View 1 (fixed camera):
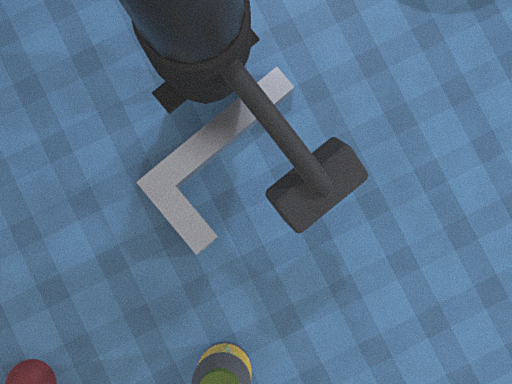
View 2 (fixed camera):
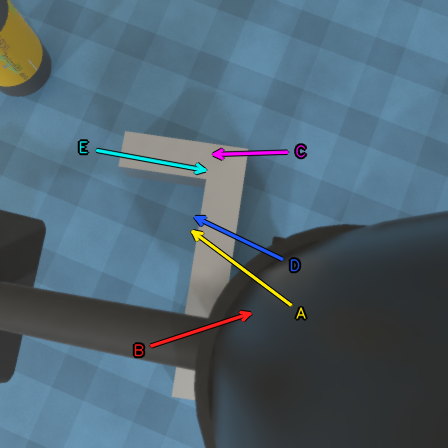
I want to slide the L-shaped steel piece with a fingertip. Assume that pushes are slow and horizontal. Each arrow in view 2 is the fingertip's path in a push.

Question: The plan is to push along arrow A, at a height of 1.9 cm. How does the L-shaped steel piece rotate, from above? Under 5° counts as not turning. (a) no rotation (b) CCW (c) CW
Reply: a
